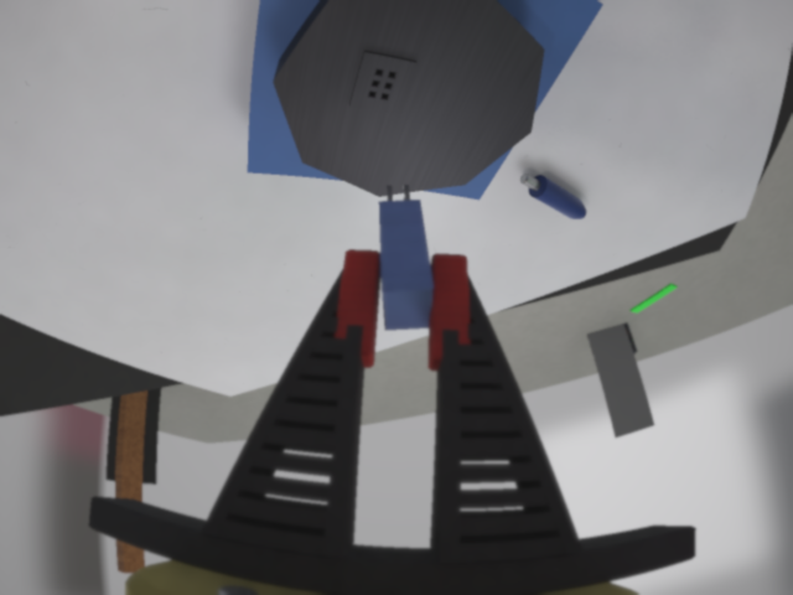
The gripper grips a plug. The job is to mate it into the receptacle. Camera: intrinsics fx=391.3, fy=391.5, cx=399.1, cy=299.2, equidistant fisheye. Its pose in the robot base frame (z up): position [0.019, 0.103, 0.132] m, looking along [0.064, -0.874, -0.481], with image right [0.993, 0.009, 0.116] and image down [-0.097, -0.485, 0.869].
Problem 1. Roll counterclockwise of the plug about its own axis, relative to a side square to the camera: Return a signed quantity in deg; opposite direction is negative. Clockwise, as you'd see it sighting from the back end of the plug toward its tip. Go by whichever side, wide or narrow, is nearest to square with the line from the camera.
-3
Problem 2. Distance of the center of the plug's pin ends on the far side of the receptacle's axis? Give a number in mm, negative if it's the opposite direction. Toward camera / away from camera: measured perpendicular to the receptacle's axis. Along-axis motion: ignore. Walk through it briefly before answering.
Tip at [397, 199], receptacle at [382, 84]
Gap along the axis ≈ 35.4 mm
Pushed straight in, it lands at [383, 110]
Its miss has a component of 25.1 px farther from the camera
Scale that way ≈ 3.03 px/mm
Offset = 25.1 / 3.03 = 8.3 mm
Final answer: 8.3
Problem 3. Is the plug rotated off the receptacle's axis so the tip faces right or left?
right
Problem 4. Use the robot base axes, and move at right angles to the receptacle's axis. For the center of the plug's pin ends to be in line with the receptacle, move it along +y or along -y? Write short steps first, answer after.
Move right ≈ 0.9 mm, along [0.99, 0.12, 0.00]
Move farther from the camera ≈ -8.3 mm, along [0.12, -0.99, 0.00]
y: 0.9 × 0.12 + -8.3 × -0.99 = 8.3 mm
Final answer: +y
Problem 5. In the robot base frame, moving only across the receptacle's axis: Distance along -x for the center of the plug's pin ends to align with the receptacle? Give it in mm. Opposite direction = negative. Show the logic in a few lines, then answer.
Move right ≈ 0.9 mm, along [0.99, 0.12, 0.00]
Move farther from the camera ≈ -8.3 mm, along [0.12, -0.99, 0.00]
x: 0.9 × 0.99 + -8.3 × 0.12 = -0.1 mm
Final answer: 0.1
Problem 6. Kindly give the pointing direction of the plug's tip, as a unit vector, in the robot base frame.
[0.06, -0.14, -0.99]
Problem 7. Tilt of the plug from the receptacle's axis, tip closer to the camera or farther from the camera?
farther
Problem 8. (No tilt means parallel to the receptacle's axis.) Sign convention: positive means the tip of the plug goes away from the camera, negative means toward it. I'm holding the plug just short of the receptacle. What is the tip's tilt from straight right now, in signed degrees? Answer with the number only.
8
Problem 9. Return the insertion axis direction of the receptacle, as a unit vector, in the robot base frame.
[0.00, 0.00, -1.00]
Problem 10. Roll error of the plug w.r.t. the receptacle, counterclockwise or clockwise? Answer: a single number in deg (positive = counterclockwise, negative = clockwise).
17
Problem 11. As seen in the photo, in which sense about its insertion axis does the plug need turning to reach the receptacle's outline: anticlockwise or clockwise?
clockwise
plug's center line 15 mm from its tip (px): [402, 249]
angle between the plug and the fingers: 12°
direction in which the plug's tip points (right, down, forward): [-0.06, -0.80, 0.60]
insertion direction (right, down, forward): [-0.12, -0.87, 0.48]
